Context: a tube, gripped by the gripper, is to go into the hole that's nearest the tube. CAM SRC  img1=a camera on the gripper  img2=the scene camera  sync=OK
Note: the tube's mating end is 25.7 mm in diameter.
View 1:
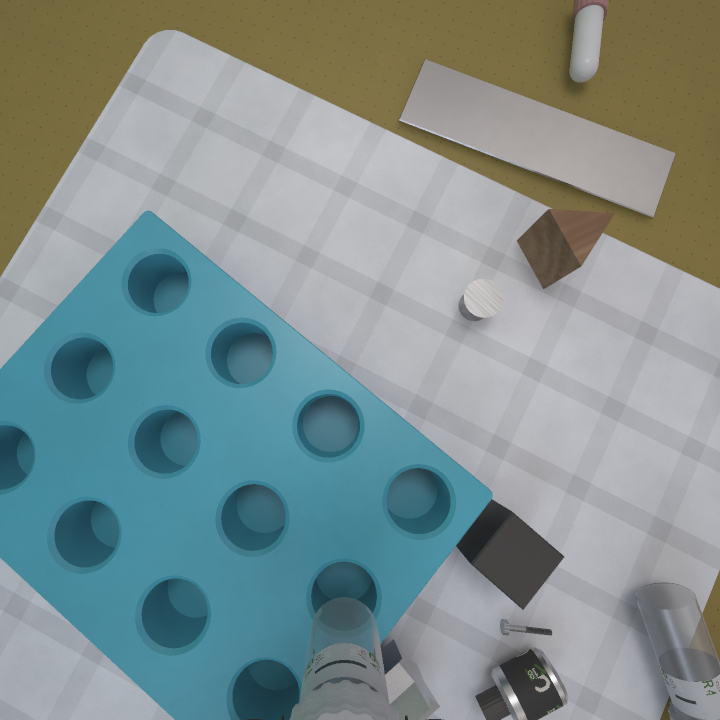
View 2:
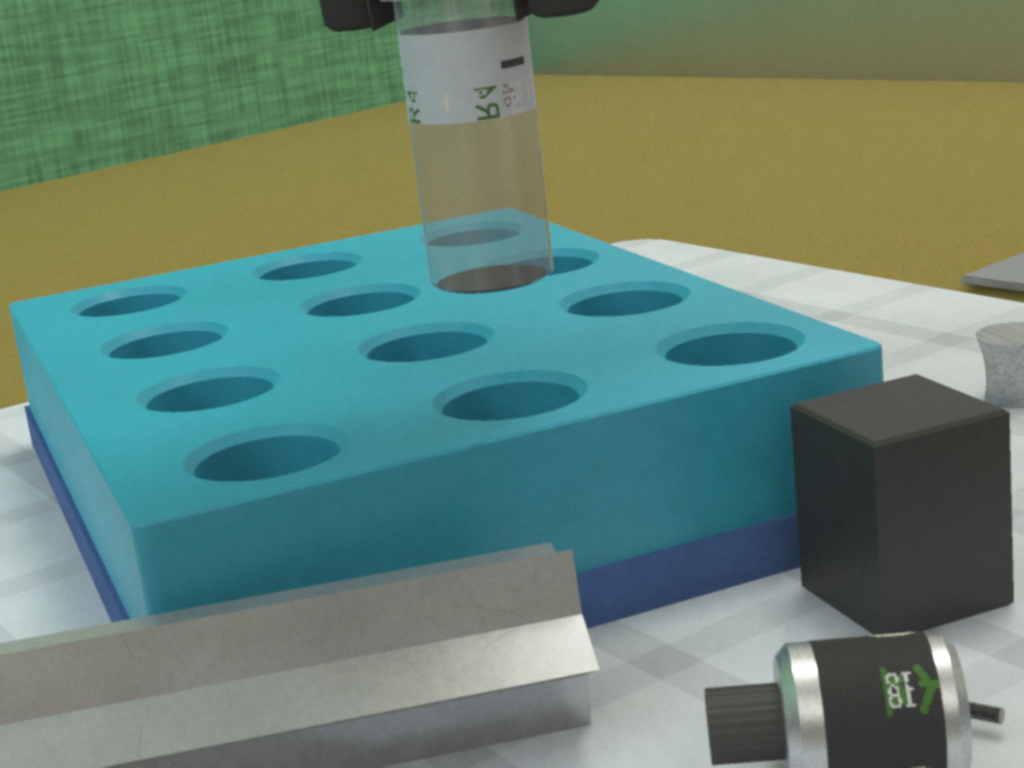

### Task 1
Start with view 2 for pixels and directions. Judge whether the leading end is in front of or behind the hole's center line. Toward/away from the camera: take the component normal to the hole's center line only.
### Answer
In front
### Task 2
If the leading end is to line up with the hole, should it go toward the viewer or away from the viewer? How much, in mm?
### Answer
1.6 mm away
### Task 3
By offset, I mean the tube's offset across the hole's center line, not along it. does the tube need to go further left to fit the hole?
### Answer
no
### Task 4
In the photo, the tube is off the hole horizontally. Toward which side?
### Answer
The left side
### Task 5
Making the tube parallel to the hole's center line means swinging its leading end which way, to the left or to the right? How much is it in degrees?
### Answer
0 degrees
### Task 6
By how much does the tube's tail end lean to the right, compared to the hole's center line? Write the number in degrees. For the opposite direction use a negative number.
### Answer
0
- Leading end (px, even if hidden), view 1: [344, 631]
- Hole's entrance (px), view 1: [344, 597]
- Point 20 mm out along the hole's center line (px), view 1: [344, 619]
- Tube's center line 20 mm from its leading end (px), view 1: [344, 661]
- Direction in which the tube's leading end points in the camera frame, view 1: [0.00, 0.11, 0.99]
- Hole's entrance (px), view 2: [509, 394]
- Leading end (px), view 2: [492, 278]
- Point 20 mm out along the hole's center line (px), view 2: [499, 303]
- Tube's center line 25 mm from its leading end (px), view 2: [477, 159]
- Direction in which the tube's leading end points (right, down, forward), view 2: [0.11, 0.95, 0.30]
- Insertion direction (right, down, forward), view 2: [0.11, 0.95, 0.30]
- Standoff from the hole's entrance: 25.8 mm
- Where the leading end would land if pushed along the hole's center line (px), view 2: [506, 397]
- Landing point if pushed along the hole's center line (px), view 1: [344, 602]
